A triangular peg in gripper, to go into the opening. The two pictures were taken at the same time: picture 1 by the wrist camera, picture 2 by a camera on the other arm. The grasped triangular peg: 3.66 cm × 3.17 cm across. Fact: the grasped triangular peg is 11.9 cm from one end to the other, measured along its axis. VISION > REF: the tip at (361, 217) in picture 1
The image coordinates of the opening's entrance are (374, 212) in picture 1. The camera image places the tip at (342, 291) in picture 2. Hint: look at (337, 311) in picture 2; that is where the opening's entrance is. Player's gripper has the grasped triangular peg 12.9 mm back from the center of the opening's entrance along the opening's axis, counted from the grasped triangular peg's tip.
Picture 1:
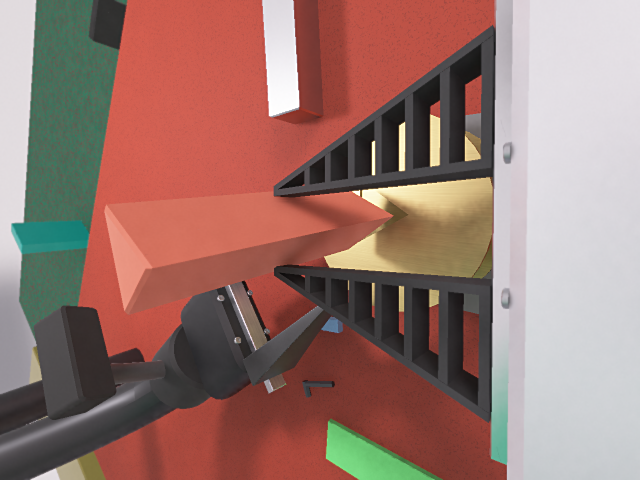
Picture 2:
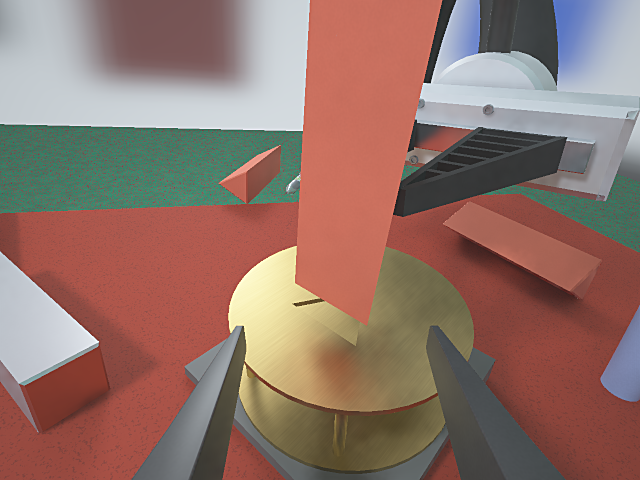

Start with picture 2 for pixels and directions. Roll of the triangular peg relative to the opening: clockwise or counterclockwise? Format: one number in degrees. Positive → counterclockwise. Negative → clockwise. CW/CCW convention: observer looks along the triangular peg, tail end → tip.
+6
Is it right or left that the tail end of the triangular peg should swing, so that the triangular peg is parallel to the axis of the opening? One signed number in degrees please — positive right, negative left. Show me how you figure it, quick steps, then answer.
Tip at (342, 291)
50 mm back along its center line: (359, 189)
If it were straight, that would be at (351, 184)
The difference has a component of 8.0 px right
At about 2.81 px/mm, that's 8.0 / 2.81 = 2.8 mm
Its tail end leans asin(2.8 / 50) = 3° that way, so its tip points left
So: -3
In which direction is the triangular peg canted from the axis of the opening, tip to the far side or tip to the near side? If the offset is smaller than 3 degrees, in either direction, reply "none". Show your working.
If it were straight, the triangular peg would be seen about 50° from end-on
It's seen about 46° from end-on
Its tail end leans 50 - 46 = 4° to the near side, so its tip points to the far side
So: far side
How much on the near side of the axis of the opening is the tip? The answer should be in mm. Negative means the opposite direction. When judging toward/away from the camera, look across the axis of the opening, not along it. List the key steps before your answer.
Picture 2: tip at (342, 291), opening at (337, 311)
Picture 1: tip at (361, 217), opening at (374, 212)
Let g be the gap along the axis, d the offset away from picture 2's camera, and s the offset to the right in picture 2
s ≈ 1.7 mm
In picture 2 it looks 8.5 mm out along the axis: 0.74 g + 0.68 d = 8.5
In picture 1 it looks 7.2 mm out along the axis: 0.54 g - 0.71 d - 0.45 s = 7.2
Solving: g = 12.8 mm, d = -1.5 mm
So: +1.5
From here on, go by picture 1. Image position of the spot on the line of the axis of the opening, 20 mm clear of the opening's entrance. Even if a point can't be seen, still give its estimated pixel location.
(354, 213)
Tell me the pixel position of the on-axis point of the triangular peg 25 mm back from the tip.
(331, 223)
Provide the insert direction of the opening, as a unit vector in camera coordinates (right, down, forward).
[0.67, -0.09, 0.74]
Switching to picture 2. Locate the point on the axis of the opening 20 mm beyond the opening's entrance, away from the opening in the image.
(340, 276)
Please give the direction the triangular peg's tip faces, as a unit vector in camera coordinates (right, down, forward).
[-0.08, 0.80, 0.60]
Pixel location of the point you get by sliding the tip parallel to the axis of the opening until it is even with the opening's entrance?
(341, 313)
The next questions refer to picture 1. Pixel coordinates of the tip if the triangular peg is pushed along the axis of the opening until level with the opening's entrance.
(374, 216)
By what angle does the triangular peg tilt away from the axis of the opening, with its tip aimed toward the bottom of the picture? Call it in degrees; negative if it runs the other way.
-5
